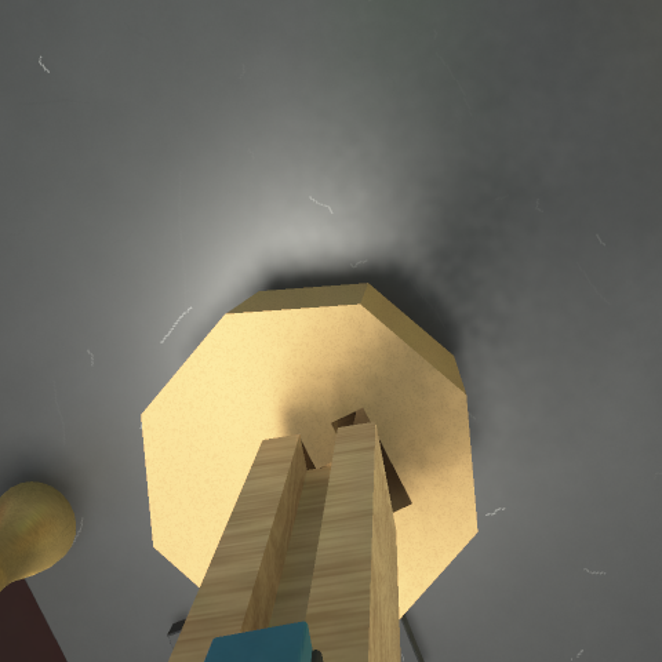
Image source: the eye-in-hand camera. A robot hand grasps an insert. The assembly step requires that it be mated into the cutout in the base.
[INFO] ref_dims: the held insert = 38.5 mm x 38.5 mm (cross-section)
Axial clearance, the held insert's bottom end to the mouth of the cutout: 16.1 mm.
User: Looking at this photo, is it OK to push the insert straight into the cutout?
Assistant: Not yet. Swing the insert's tail end 2 degrees left and 3 degrees to the near side, pivoting on its tip. Turn it 17 degrees counterclockwise, as seen from its tail end. Shift the insert 3.1 mm right and 4.8 mm to the far side. Then guide it straight in.
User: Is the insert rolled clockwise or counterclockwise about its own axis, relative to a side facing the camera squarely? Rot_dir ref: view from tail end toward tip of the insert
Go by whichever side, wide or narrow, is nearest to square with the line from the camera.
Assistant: Counterclockwise
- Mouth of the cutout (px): (340, 478)
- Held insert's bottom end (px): (329, 483)
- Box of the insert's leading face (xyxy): [269, 424, 390, 541]
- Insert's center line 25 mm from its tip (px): (322, 526)
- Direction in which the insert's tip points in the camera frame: [0.05, -0.09, 1.00]
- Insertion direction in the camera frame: [0.07, -0.03, 1.00]
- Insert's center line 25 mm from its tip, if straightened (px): (320, 521)
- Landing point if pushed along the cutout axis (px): (334, 463)
